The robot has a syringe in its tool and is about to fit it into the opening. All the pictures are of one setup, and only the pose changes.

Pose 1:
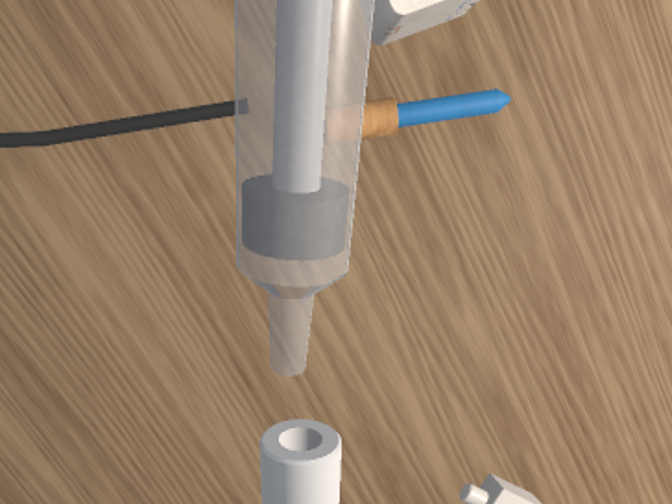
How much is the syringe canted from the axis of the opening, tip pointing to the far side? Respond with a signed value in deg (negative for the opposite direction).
2.8
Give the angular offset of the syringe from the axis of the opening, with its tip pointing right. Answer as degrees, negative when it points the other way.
-2.8
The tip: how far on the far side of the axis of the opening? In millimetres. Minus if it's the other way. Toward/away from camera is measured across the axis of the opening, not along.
0.4
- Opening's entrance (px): [300, 438]

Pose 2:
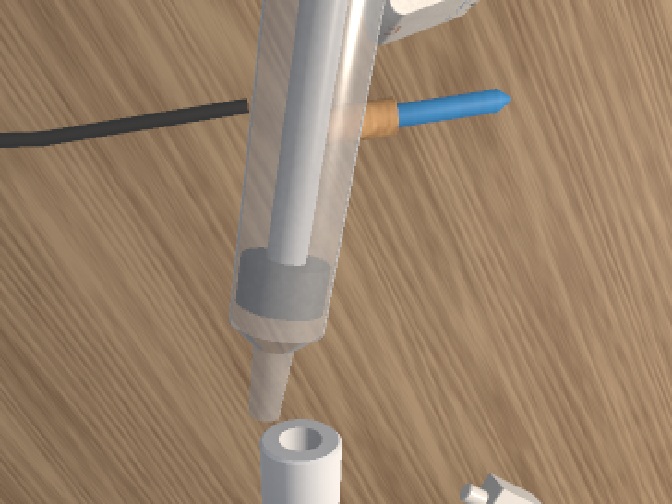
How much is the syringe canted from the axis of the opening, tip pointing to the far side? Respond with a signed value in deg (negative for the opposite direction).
-3.9
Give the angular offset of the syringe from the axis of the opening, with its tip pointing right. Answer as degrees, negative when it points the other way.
-9.0
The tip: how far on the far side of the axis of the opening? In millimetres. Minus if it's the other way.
5.7
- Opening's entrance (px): [300, 438]

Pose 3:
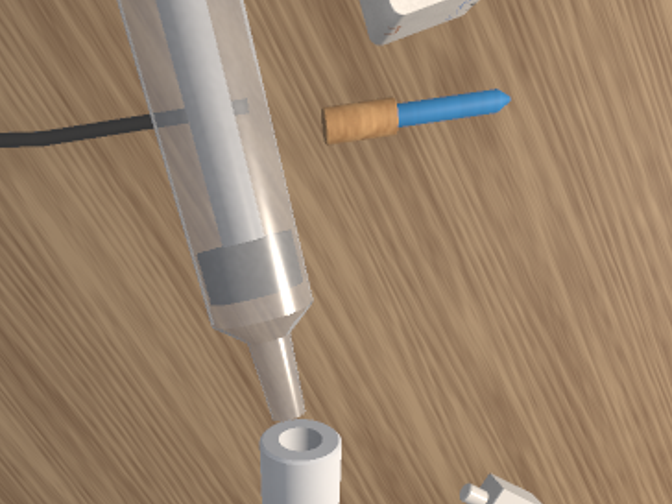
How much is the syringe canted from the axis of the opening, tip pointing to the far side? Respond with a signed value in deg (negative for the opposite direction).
-12.6
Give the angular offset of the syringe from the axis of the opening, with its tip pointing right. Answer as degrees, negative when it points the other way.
13.6
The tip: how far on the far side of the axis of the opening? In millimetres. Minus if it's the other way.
-1.4
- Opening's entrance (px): [300, 438]

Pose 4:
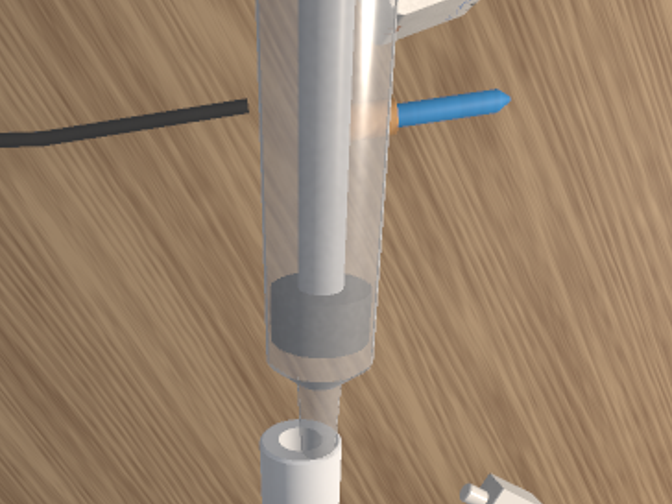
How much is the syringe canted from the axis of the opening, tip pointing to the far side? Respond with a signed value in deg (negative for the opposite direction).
0.0
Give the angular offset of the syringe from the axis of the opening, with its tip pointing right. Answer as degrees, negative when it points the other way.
0.0
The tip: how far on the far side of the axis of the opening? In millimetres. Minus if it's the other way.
-2.9
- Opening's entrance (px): [300, 438]

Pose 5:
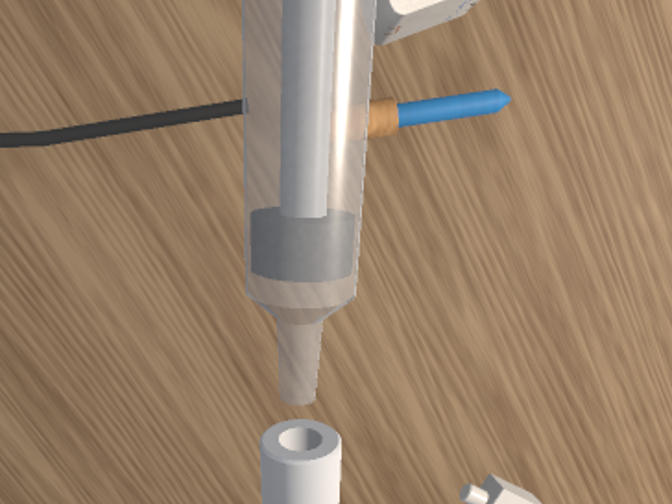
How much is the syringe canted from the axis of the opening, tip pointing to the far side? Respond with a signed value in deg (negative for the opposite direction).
-4.6
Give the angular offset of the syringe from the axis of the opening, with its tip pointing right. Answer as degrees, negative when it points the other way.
-1.6
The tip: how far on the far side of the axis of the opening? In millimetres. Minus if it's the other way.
-2.3
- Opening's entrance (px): [300, 438]

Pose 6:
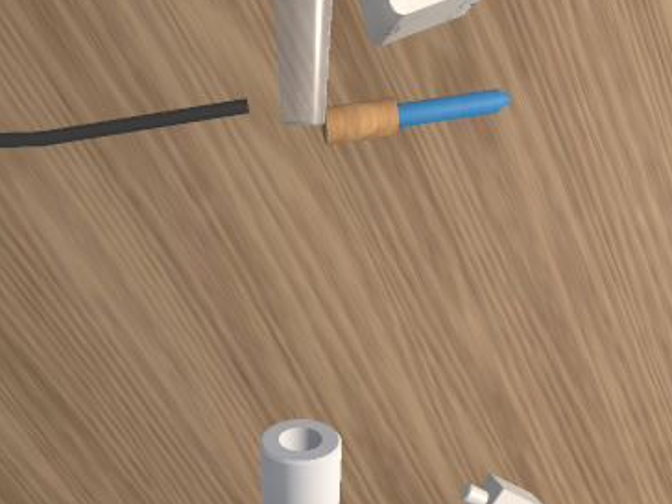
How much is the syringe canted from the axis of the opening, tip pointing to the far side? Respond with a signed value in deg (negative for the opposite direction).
-1.2
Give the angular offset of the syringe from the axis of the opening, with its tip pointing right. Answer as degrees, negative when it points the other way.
0.3
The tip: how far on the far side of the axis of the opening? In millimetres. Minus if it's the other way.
-0.1
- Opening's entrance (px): [300, 438]

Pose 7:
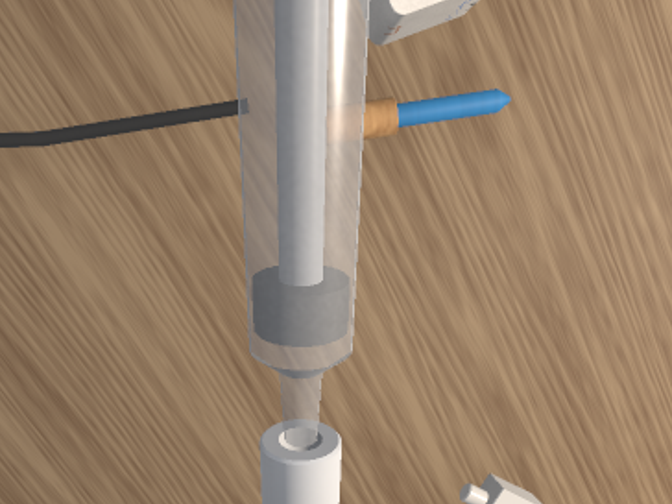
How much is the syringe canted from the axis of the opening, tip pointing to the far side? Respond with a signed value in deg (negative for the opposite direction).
0.0
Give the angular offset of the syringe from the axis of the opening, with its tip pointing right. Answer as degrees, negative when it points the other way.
0.0
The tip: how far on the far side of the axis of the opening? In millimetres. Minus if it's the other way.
0.0
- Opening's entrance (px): [300, 438]

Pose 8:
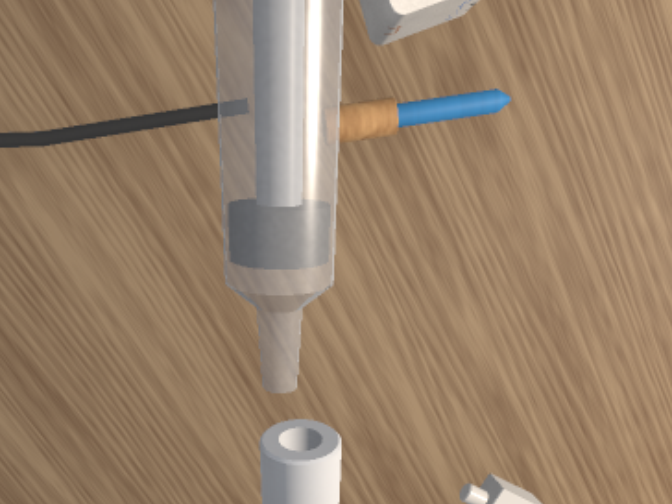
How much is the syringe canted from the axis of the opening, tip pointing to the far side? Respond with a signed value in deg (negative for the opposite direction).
-5.5
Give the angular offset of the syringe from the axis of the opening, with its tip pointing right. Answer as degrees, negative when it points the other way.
-0.7
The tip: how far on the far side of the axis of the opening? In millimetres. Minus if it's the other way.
-0.5
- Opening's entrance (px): [300, 438]
